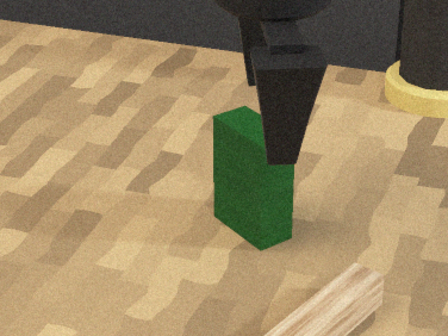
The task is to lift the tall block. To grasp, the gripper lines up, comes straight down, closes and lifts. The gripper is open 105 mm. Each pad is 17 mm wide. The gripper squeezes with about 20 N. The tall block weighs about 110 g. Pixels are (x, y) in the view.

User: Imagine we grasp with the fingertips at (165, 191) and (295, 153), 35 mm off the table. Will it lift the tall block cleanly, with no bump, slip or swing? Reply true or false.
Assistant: true
